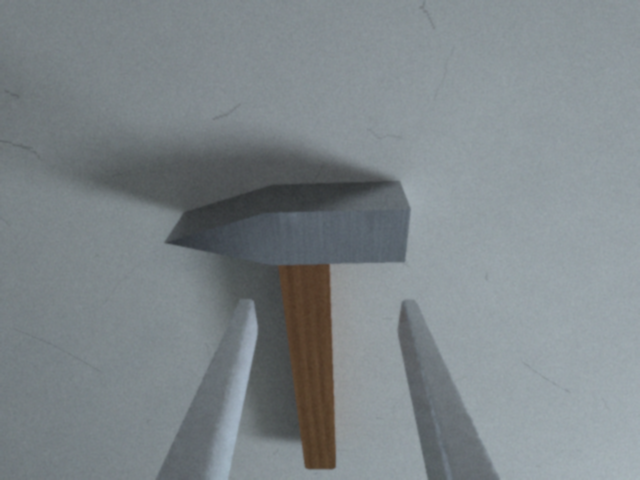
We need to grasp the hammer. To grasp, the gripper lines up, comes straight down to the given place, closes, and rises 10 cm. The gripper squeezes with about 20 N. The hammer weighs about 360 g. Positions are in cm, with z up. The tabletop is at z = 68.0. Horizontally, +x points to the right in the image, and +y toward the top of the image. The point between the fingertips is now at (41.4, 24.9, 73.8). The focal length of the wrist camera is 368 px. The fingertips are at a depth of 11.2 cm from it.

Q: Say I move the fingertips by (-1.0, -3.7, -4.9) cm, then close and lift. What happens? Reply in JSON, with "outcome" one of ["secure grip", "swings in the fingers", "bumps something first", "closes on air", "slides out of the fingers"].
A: {"outcome": "secure grip"}
